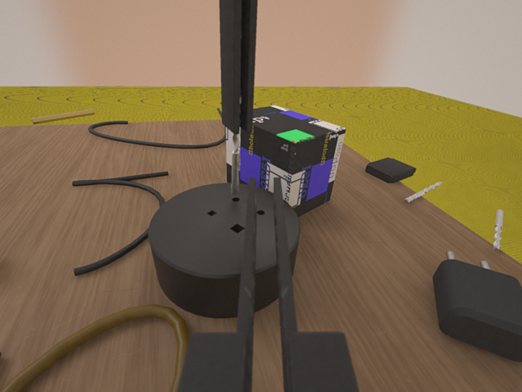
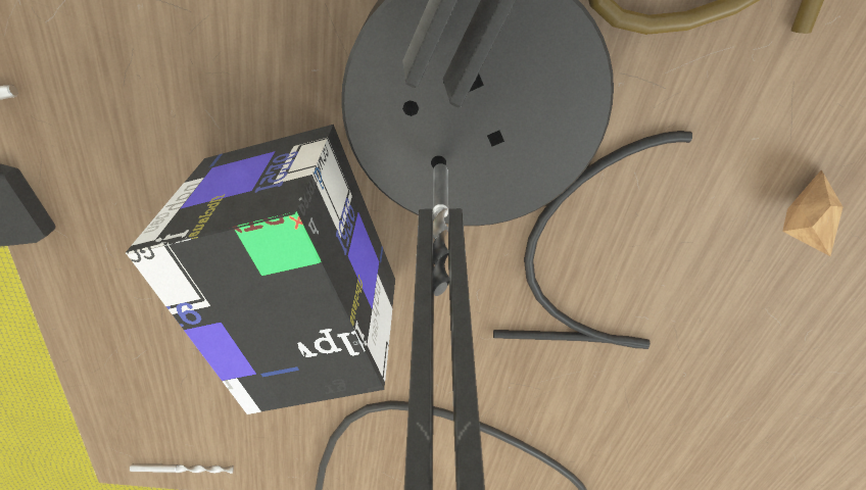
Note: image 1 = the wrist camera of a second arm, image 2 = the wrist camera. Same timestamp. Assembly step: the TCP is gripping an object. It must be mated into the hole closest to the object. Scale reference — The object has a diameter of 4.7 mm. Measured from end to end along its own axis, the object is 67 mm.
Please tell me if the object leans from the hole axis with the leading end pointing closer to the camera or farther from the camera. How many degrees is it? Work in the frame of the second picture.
Farther, 2 degrees
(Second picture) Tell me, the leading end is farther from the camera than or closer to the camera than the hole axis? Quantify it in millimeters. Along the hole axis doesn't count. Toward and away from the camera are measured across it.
Farther, 0.1 mm
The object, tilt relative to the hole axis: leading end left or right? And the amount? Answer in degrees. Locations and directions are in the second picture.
0 degrees
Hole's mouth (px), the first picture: [235, 199]
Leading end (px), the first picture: [234, 193]
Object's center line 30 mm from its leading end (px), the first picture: [236, 151]
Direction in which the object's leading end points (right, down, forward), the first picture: [-0.08, 0.83, 0.56]
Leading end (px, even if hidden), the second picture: [440, 169]
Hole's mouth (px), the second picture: [438, 162]
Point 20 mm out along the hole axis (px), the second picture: [438, 190]
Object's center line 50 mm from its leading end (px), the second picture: [440, 248]
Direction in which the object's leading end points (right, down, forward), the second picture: [0.01, -0.54, 0.84]
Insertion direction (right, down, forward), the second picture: [0.00, -0.57, 0.82]
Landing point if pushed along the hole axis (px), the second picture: [440, 163]
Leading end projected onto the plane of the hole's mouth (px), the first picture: [234, 199]
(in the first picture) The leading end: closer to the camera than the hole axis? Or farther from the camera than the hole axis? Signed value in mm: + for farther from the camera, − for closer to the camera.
-0.2
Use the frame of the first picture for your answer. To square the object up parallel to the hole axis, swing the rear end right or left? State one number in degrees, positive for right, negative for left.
-1
